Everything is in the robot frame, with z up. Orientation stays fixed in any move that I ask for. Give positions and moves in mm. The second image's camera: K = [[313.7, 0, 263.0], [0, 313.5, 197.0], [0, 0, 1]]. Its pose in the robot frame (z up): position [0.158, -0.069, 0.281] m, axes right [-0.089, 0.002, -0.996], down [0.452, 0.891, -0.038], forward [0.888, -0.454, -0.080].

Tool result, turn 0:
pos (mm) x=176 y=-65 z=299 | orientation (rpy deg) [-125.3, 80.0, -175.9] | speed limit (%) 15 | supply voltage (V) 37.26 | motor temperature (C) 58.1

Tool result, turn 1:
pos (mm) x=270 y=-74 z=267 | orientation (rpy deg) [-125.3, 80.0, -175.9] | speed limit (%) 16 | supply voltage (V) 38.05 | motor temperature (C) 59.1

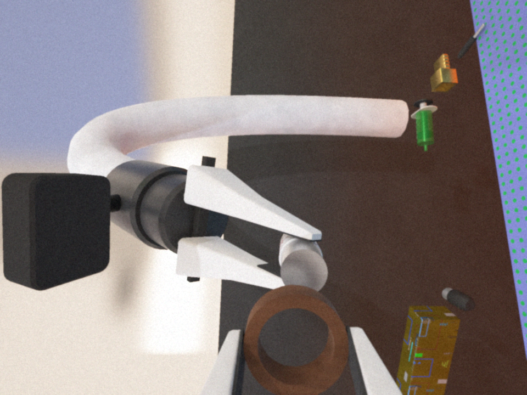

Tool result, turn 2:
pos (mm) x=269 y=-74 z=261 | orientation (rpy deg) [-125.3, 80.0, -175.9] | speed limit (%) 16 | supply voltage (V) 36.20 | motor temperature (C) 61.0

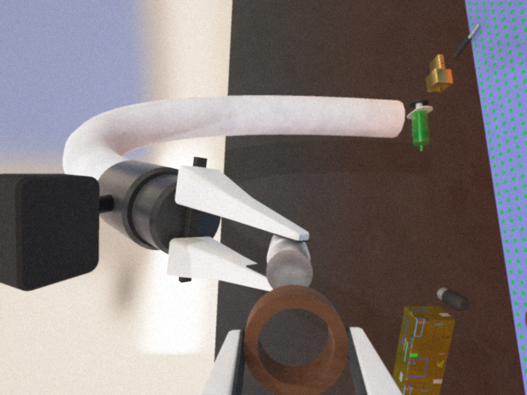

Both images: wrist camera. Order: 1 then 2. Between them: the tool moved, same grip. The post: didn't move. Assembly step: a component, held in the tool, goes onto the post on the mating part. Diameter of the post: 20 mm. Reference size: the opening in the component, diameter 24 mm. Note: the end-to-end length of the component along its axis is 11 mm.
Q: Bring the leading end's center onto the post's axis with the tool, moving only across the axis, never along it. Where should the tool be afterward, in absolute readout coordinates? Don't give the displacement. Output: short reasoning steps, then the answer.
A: Now at x=269 y=-74 z=261
Move by x=-6 y=-12 z=2
x: 269 - 6 = 263
y: -74 - 12 = -86
z: 261 + 2 = 263
Final answer: x=263 y=-86 z=263
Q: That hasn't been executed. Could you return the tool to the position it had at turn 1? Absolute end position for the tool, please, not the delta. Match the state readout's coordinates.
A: x=270 y=-74 z=267
